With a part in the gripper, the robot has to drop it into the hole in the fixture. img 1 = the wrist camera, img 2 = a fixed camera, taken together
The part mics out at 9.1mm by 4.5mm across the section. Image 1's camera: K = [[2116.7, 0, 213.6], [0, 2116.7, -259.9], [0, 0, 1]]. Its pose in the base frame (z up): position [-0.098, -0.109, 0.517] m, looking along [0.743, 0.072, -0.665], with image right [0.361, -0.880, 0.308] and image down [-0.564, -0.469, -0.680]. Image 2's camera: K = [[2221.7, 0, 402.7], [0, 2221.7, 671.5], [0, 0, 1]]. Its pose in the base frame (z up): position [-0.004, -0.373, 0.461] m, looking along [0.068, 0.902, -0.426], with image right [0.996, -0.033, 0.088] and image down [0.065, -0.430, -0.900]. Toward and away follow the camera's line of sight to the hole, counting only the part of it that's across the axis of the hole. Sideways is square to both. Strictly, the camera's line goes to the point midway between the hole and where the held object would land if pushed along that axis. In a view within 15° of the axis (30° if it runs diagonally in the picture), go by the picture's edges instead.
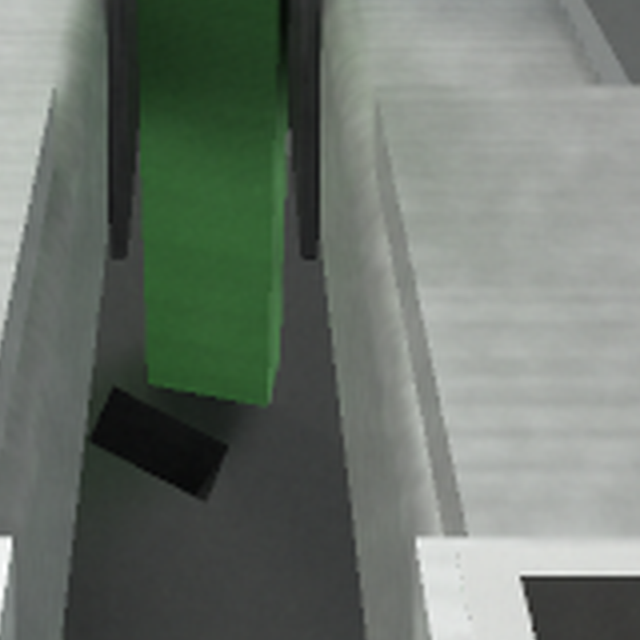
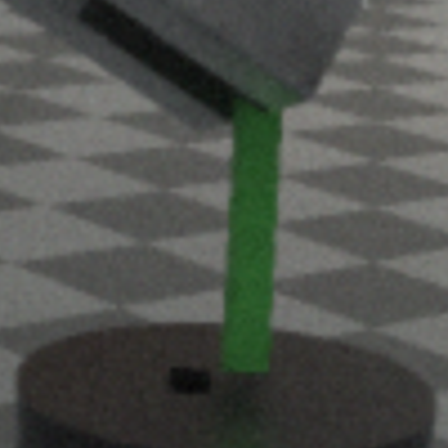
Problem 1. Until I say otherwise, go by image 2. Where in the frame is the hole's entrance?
x=189, y=380
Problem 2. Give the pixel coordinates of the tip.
x=244, y=372
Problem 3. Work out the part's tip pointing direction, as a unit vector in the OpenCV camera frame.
[-0.06, 0.99, 0.11]
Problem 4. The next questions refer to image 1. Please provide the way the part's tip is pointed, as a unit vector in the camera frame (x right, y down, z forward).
[0.00, 0.79, 0.61]
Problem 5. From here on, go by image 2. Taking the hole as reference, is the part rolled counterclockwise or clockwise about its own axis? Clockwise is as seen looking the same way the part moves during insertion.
counterclockwise
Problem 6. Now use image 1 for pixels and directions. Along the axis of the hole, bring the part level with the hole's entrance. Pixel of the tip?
x=206, y=382
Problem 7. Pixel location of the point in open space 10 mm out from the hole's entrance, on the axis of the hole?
x=200, y=378
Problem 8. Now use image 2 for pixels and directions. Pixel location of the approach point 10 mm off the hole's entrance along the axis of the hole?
x=193, y=299
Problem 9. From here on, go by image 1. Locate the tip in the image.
x=214, y=370
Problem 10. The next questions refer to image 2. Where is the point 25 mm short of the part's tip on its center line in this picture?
x=255, y=156
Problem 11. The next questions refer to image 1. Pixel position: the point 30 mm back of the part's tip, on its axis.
x=214, y=94
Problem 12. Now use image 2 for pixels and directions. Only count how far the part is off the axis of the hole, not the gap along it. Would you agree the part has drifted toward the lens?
Yes
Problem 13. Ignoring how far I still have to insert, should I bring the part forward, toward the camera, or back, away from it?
I should bring it back.
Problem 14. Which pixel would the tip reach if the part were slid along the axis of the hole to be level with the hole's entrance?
x=243, y=388
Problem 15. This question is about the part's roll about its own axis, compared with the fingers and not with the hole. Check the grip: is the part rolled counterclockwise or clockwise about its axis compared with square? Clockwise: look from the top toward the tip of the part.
clockwise
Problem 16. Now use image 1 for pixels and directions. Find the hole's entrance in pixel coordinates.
x=159, y=443
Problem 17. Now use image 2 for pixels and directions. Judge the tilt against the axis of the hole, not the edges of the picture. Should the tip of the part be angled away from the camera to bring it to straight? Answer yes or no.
yes
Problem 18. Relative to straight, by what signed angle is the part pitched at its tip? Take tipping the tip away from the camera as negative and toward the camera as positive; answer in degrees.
+19°
